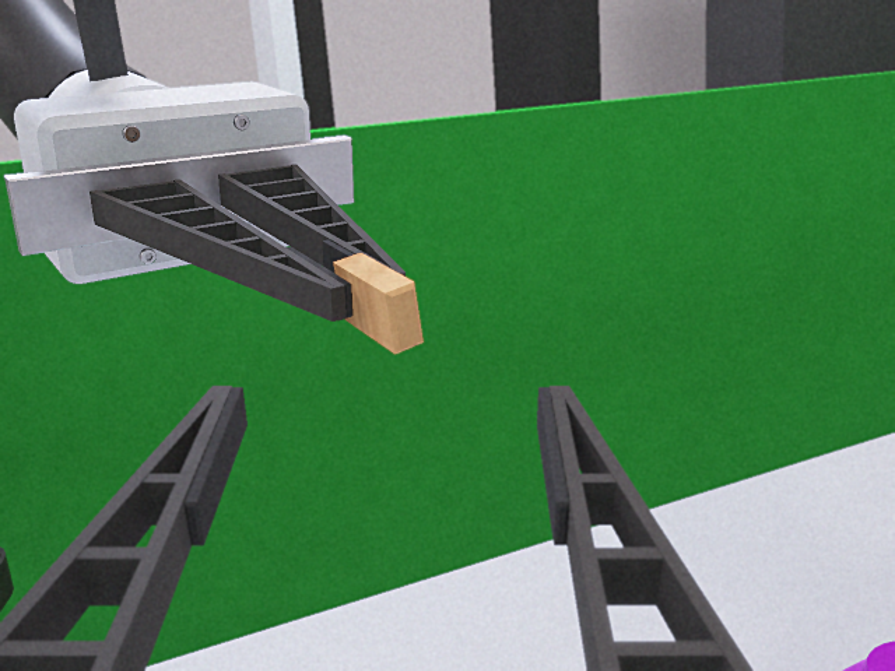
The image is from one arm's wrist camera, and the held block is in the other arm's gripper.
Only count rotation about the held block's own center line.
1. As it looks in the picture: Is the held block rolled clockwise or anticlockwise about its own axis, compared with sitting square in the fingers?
anticlockwise
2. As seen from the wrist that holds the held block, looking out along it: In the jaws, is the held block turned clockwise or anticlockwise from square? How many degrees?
clockwise, 9°
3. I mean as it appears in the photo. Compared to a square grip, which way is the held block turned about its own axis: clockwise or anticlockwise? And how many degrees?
anticlockwise, 9°
